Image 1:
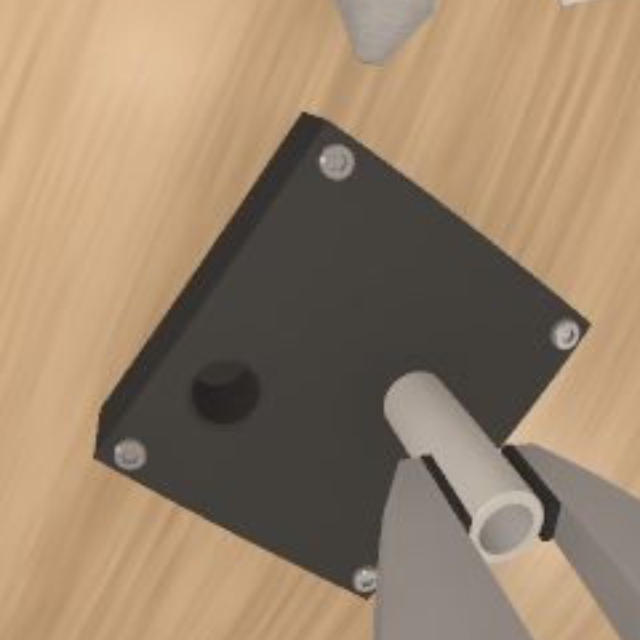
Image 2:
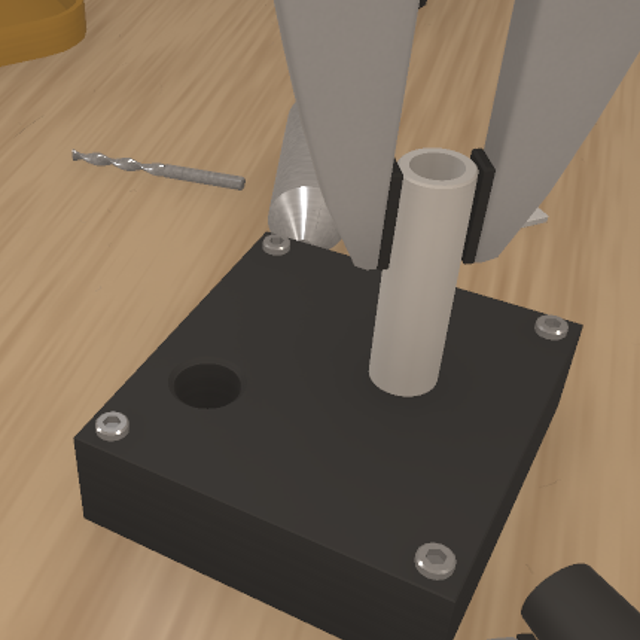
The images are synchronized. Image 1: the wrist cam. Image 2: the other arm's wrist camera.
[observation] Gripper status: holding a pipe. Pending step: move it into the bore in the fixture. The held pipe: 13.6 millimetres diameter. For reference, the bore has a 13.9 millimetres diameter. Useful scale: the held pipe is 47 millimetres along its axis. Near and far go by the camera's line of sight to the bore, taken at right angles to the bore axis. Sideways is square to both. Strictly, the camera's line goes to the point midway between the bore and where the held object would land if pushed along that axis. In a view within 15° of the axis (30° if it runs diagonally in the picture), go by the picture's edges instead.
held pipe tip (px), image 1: (414, 401)
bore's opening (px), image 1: (226, 396)
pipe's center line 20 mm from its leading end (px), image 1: (448, 447)
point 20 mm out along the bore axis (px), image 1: (237, 444)
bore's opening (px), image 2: (207, 381)
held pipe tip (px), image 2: (402, 373)
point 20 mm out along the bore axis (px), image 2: (206, 303)
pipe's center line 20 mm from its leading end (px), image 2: (416, 294)
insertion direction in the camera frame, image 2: [0.04, 0.76, 0.65]
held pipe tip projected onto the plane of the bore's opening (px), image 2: (402, 379)
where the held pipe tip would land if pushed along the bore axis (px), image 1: (412, 398)
